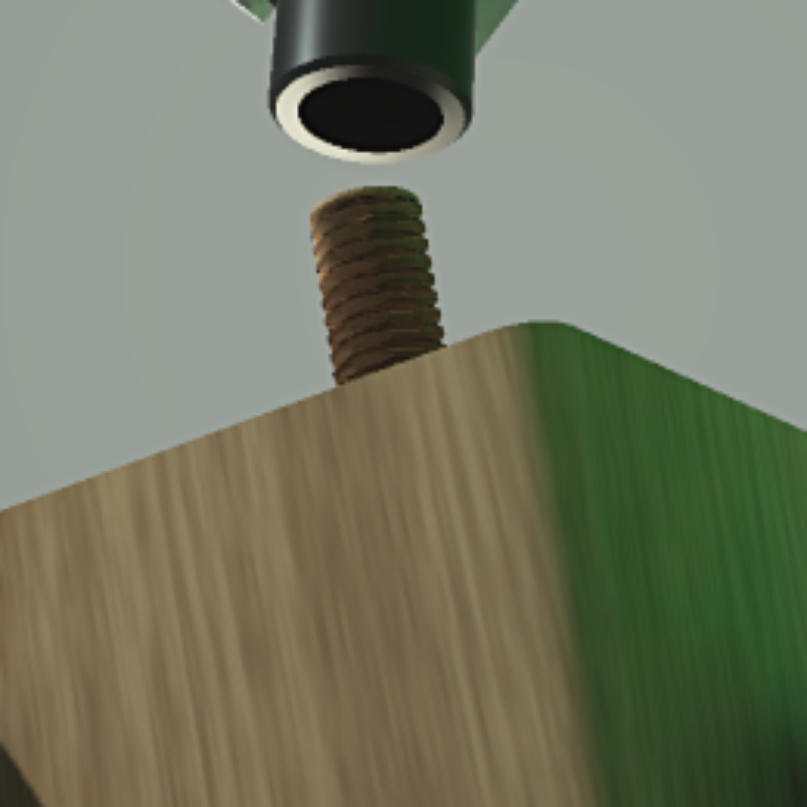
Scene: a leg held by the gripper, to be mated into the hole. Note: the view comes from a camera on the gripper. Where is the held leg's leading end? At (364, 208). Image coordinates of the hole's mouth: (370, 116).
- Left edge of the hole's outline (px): (297, 111)
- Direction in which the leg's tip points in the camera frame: [-0.18, -0.92, 0.36]
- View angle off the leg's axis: 66°
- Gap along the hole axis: 2.7 mm
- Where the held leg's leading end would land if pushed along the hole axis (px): (367, 163)
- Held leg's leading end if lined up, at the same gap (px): (367, 163)

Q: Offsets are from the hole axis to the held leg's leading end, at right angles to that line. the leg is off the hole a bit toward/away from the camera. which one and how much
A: away, 4.8 mm

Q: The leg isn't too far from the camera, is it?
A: Yes, it is.

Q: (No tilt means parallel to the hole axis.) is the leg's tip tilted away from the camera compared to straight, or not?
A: no

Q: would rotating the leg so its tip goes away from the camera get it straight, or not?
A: yes

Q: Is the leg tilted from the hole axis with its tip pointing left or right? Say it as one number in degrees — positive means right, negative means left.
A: -12

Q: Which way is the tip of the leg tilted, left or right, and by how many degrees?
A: Left, 12 degrees
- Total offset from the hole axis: 4.8 mm
